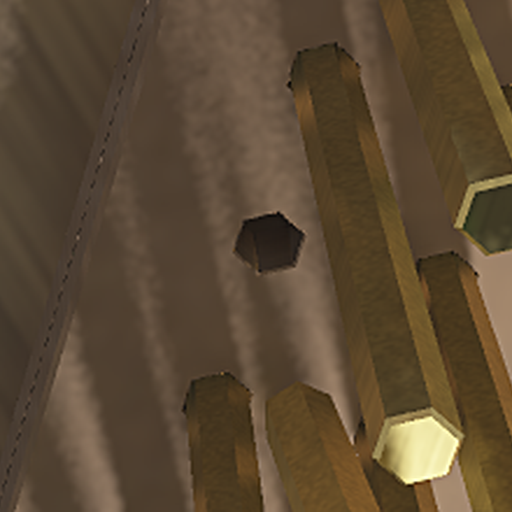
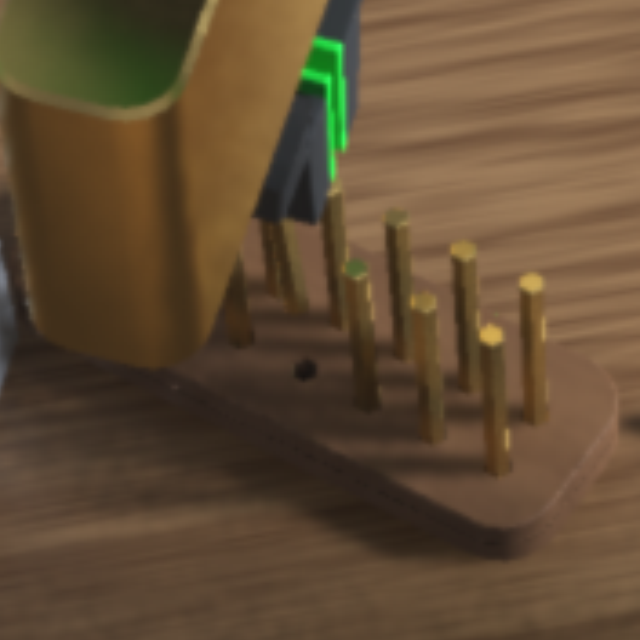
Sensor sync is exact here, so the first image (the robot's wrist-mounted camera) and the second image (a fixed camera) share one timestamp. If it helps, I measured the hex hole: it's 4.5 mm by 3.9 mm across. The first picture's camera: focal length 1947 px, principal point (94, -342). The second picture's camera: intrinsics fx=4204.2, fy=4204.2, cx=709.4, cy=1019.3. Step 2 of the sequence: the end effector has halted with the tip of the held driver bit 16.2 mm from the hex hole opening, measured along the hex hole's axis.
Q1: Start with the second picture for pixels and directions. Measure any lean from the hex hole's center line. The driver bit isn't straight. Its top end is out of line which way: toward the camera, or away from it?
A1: away
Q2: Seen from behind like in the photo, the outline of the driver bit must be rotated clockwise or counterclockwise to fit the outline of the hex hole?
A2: clockwise
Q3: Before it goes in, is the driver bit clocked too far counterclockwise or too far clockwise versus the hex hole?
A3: counterclockwise
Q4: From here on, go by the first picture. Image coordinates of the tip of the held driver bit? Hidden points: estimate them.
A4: (297, 413)
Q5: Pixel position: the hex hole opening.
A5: (269, 243)
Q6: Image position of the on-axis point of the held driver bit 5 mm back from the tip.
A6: (318, 466)
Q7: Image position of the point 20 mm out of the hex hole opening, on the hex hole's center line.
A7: (306, 460)
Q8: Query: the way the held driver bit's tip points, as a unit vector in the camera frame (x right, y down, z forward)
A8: [-0.11, -0.17, 0.98]
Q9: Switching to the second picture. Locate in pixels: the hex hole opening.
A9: (304, 369)
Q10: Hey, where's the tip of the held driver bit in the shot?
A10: (297, 307)
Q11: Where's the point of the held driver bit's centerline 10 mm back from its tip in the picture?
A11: (288, 260)
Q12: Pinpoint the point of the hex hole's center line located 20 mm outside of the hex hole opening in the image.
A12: (295, 291)
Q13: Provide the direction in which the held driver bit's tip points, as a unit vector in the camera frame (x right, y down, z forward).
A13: [0.06, 0.57, 0.82]
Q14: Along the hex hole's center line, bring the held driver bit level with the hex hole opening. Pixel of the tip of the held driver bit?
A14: (304, 369)
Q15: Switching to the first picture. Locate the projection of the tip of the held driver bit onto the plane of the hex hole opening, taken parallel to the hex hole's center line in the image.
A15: (268, 244)
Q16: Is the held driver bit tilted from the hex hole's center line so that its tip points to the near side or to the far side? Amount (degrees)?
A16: 5° to the far side
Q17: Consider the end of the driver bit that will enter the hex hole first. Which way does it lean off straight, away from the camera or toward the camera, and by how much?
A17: Away from the camera, 5°
